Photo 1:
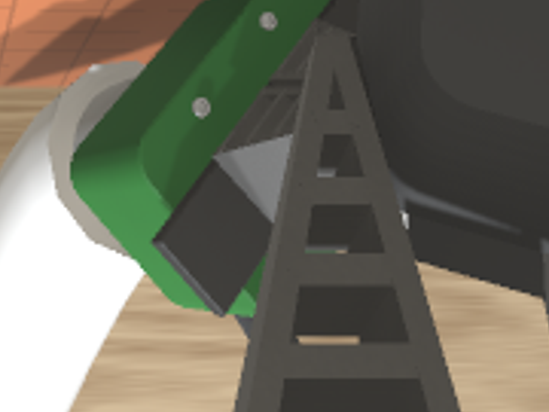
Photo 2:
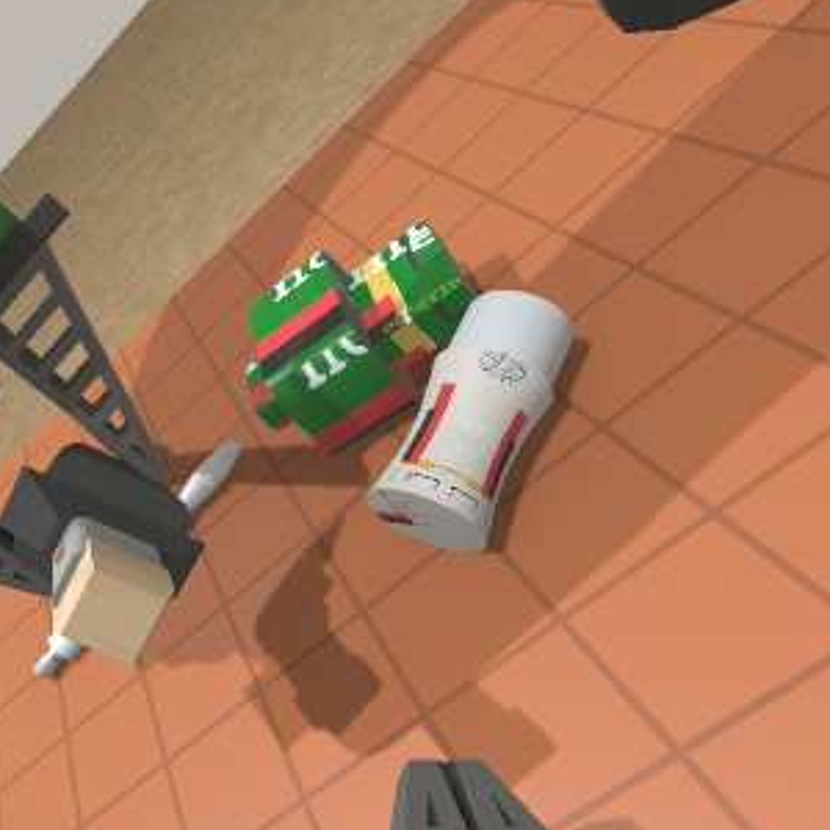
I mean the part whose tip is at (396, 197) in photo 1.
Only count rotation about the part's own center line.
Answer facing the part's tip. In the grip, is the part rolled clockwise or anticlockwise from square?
anticlockwise
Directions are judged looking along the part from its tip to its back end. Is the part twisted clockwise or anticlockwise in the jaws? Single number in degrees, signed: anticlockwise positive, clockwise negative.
+16
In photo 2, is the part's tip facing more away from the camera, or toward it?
toward
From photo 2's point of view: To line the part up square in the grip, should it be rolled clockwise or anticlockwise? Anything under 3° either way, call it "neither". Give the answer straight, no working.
clockwise
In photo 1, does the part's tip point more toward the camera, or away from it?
away
